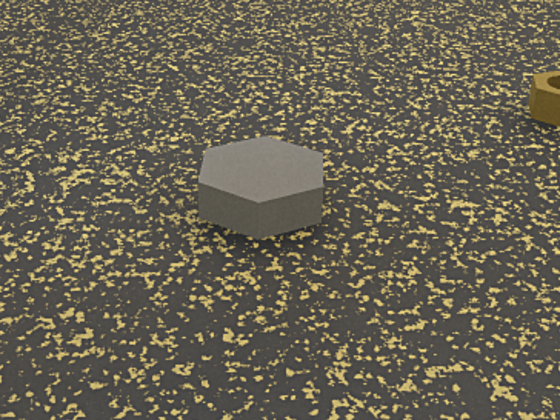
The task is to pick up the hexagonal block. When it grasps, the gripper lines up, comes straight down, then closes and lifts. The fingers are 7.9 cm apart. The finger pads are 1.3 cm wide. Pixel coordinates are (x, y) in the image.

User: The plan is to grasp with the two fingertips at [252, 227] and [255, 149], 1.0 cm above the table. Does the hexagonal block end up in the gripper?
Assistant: Yes.
